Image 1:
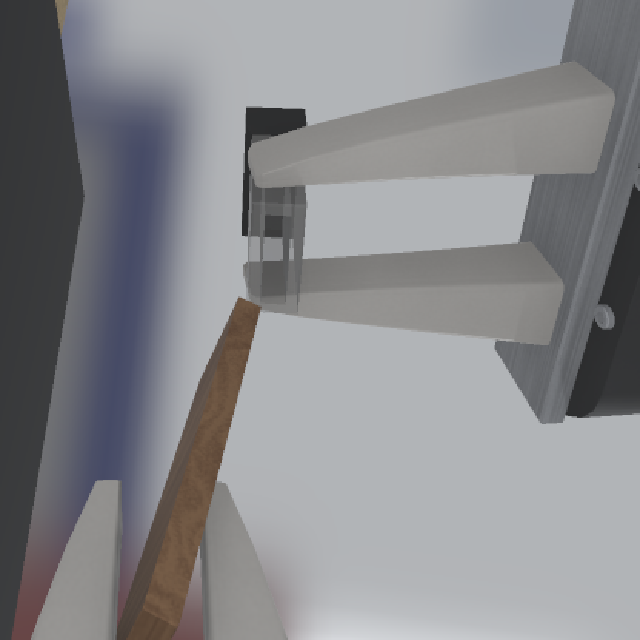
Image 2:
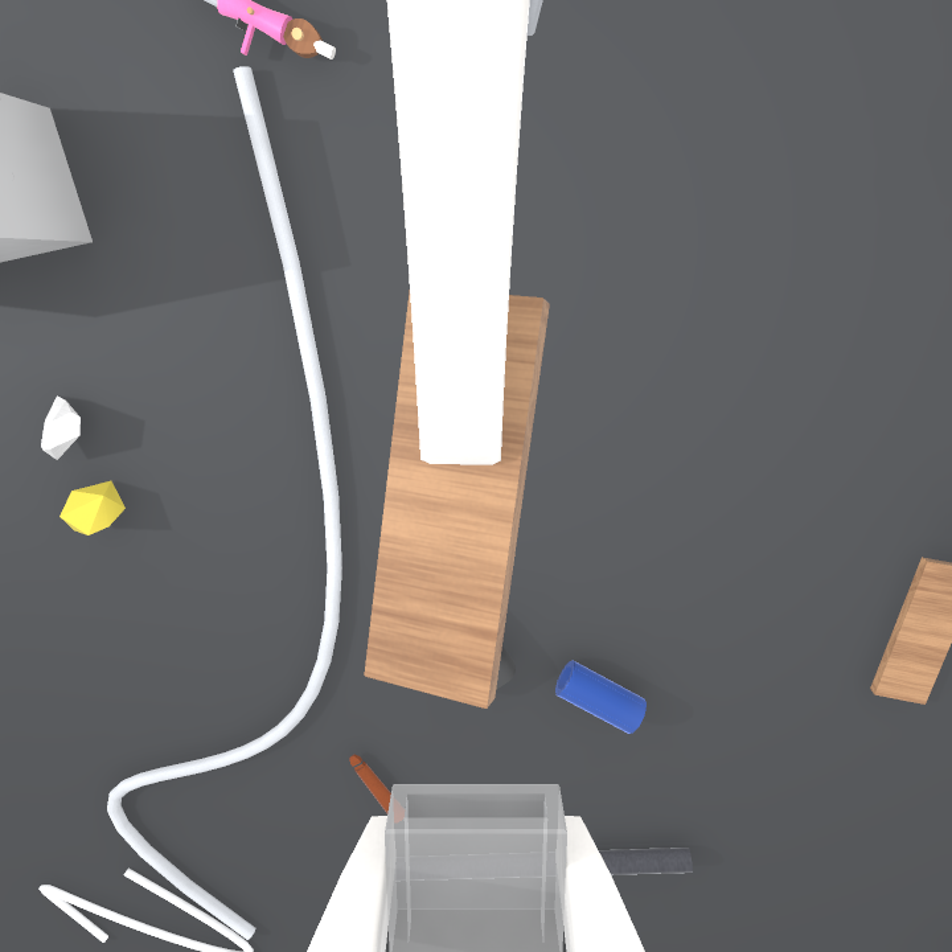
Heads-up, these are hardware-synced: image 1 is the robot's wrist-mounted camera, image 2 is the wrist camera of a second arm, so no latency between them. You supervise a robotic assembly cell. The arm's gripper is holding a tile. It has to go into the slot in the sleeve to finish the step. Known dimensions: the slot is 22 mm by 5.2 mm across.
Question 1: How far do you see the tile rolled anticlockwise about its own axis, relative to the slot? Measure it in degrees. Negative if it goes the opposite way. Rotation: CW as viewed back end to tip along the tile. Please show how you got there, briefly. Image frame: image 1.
Across its tip, its midline runs from (219, 338) to (240, 349)
Matched to the slot, that would run from (218, 341) to (241, 346)
So it's rolled about 19° clockwise
=> -19
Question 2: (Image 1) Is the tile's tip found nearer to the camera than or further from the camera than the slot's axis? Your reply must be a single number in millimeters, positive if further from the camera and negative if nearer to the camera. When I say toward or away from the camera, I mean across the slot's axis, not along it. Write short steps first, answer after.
Image 1: tip at (229, 344), slot at (275, 261)
Image 2: tip at (428, 687), slot at (475, 805)
Let g be the gap along the axis, d the offset away from image 1's camera, and s the offset to the right in image 1
s ≈ -8.8 mm
In image 1 it looks 15.2 mm out along the axis: 0.63 g + 0.78 d + 0.03 s = 15.2
In image 2 it looks -7.7 mm across the axis (right is positive): -1.0 d + 0.04 s = -7.7
Solving: g = 15.4 mm, d = 7.3 mm
=> 7.3
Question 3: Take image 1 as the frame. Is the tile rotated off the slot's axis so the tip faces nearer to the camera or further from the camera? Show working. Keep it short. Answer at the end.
Tip at (229, 344)
50 mm back along its center line: (160, 574)
If it were straight, that would be at (219, 618)
The difference has a component of 31.3 px nearer to the camera
At about 4.64 px/mm, that's 31.3 / 4.64 = 6.7 mm
Its back end leans asin(6.7 / 50) = 8° that way, so its tip points further from the camera
=> further
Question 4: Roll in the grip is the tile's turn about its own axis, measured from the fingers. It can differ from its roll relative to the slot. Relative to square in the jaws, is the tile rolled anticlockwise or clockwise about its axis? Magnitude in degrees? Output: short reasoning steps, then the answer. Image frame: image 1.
Across its tip, its midline runs from (219, 338) to (240, 349)
Square in the fingers, that would run from (218, 341) to (241, 346)
So it's rolled about 19° clockwise
=> clockwise, 19 degrees
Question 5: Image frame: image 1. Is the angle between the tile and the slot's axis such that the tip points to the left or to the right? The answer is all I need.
right
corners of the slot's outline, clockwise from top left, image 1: (265, 215), (292, 216), (285, 304), (260, 303)
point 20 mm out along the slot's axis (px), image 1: (278, 333)
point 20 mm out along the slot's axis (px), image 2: (475, 693)
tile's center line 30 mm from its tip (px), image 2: (451, 507)
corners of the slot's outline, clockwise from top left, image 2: (407, 794), (544, 794), (547, 817), (404, 817)
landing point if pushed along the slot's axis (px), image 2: (430, 769)
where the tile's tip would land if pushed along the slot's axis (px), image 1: (231, 288)
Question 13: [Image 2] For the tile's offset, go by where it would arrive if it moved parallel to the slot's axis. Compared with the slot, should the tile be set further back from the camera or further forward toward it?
Further forward
